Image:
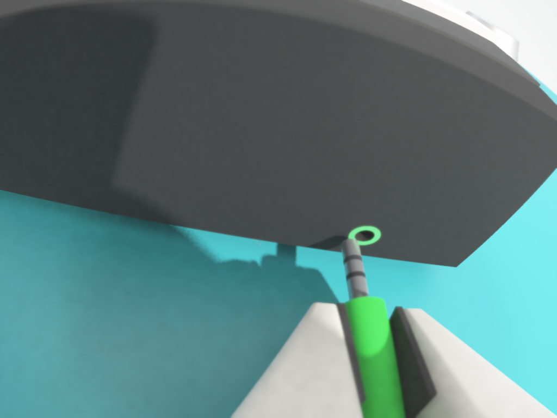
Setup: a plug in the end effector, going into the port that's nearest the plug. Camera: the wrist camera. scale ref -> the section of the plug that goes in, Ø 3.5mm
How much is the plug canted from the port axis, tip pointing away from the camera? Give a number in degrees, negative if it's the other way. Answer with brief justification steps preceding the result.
If it were straight, the plug would be seen about 57° from end-on
It's seen about 54° from end-on
Its back end leans 57 - 54 = 3° nearer to the camera, so its tip points further from the camera
Answer: +3
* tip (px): (349, 242)
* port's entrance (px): (364, 235)
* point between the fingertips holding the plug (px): (363, 319)
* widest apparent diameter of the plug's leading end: 13 px
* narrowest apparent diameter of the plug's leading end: 7 px
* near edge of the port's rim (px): (364, 229)
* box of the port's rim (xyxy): [354, 229, 374, 241]
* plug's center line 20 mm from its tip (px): (366, 340)
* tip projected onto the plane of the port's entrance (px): (348, 236)
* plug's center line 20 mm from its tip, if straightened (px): (353, 343)
